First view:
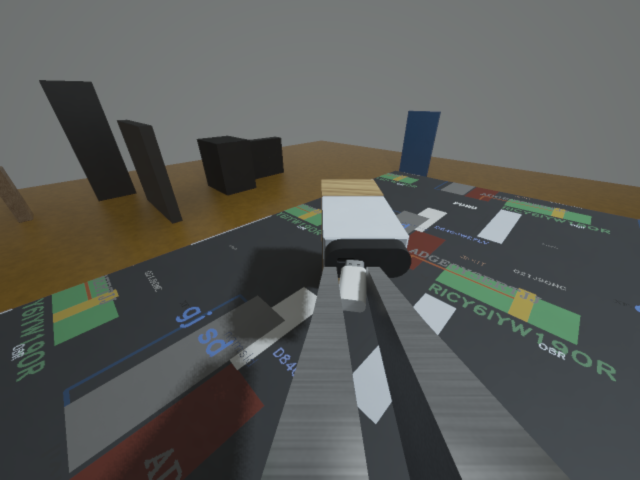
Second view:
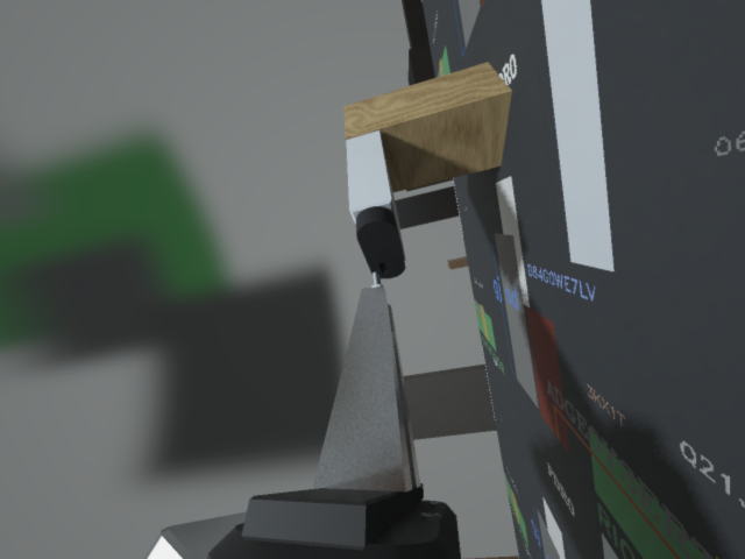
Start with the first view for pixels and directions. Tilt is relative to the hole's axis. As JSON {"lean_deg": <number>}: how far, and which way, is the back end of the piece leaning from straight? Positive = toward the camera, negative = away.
{"lean_deg": 2.3}
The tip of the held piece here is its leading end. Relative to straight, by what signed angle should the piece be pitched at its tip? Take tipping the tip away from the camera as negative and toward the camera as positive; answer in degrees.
+2.3°
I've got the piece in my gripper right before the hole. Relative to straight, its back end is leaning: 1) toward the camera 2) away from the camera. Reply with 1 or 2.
1
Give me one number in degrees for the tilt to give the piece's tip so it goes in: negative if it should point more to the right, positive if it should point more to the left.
+9.4°
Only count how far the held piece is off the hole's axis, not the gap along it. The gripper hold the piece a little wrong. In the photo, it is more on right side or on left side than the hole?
Right side
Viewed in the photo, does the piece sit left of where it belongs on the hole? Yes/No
No
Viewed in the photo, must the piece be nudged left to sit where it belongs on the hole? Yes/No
Yes
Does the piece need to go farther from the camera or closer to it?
Farther from the camera, by 2.4 mm.
